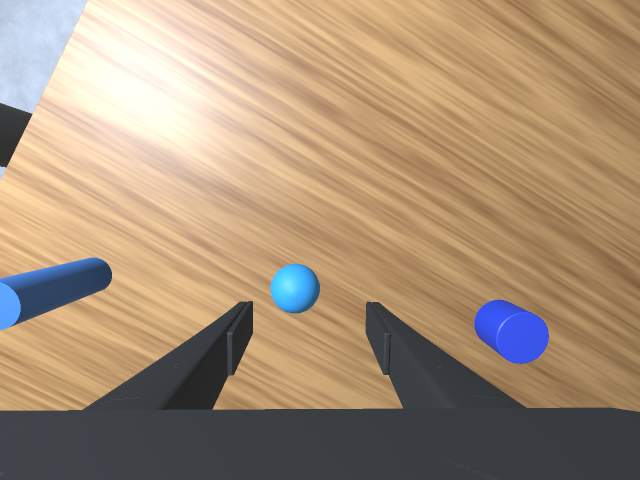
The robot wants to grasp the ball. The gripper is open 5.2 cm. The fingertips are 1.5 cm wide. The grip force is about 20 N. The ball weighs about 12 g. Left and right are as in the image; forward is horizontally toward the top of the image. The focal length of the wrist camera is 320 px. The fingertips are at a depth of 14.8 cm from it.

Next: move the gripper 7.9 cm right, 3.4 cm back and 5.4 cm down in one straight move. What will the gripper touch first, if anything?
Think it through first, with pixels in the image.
Path of the gripper's tip: (309, 317) to (432, 338)
Height above the table: 8.8 cm to 3.4 cm
Nothing is in the way.
Answer: Nothing

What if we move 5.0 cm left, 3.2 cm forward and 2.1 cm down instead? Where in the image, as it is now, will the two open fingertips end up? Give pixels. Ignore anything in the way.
(162, 242) and (264, 243)

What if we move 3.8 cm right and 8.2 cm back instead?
(334, 478) and (439, 477)

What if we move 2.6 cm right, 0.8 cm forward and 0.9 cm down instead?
(309, 293) and (415, 294)

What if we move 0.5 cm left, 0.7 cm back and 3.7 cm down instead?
(255, 306) and (345, 306)

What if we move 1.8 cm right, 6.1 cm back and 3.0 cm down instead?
(296, 401) and (386, 400)

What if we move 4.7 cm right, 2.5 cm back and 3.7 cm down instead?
(345, 335) and (433, 335)

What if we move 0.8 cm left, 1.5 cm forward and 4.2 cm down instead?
(250, 267) and (339, 268)
